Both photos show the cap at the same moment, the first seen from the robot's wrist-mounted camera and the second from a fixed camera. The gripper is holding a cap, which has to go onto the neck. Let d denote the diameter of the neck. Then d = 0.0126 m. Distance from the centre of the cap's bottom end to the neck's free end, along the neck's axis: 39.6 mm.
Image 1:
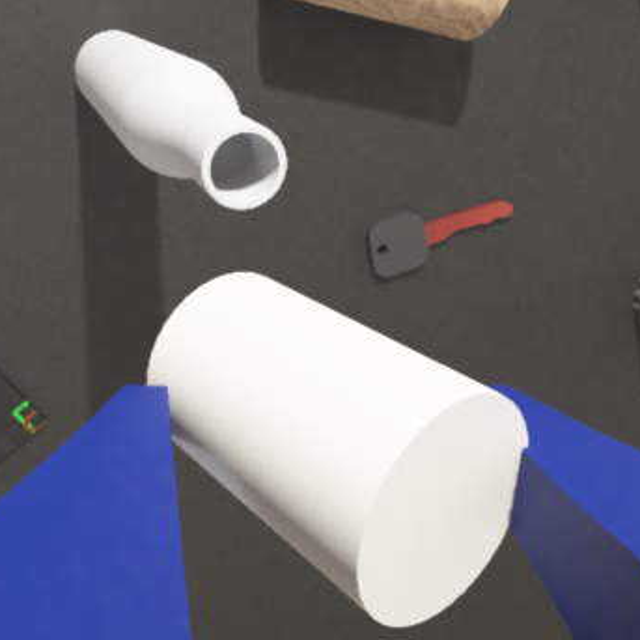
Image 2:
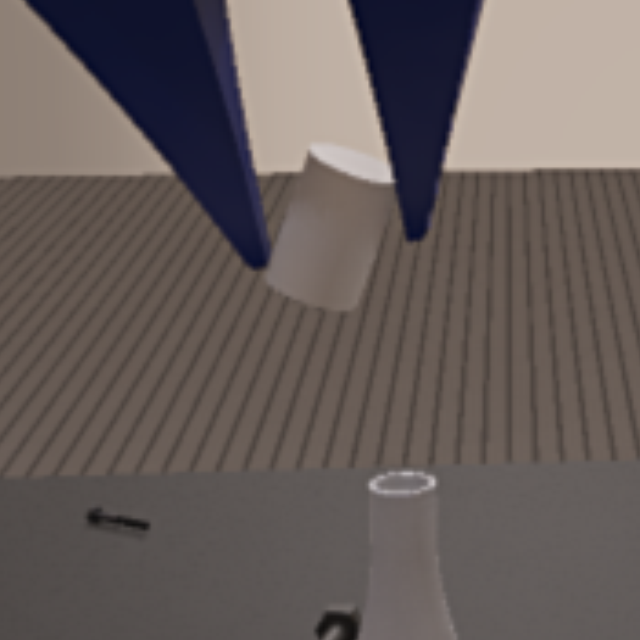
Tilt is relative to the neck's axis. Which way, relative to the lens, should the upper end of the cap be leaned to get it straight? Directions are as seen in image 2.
Away from the lens
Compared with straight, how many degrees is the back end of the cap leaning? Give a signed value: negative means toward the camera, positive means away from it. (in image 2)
-5°
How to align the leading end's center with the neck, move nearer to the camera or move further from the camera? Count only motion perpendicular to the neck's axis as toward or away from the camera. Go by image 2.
Further
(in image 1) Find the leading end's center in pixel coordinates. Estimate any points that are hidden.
(223, 359)
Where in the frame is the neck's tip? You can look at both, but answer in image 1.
(244, 167)
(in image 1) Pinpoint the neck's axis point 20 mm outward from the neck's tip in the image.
(296, 206)
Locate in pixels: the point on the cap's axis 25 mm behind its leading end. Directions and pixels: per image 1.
(444, 508)
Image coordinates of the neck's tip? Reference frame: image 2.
(402, 483)
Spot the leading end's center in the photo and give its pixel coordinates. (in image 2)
(310, 291)
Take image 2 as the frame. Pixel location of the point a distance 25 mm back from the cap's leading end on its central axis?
(356, 165)
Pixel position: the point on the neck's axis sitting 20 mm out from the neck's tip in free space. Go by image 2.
(399, 381)
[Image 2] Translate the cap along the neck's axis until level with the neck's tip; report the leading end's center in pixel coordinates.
(317, 498)
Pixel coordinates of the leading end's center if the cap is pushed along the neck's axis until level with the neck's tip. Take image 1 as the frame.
(145, 232)
